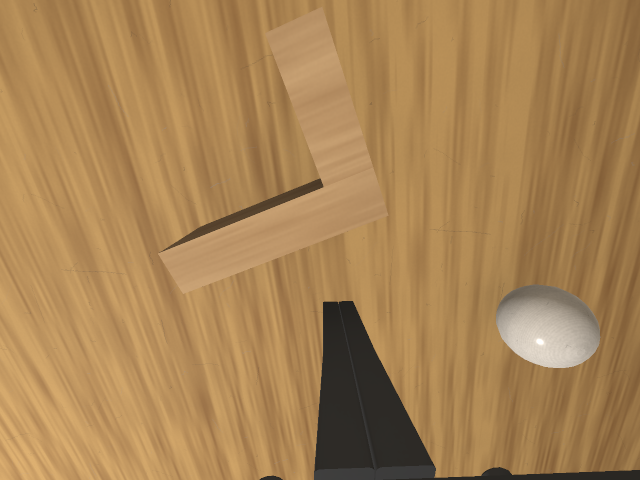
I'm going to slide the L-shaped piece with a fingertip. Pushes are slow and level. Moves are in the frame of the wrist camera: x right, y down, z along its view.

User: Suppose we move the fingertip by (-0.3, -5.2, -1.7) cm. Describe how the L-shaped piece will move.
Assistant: It slides, and turns counterclockwise by about 20° (seen from above).
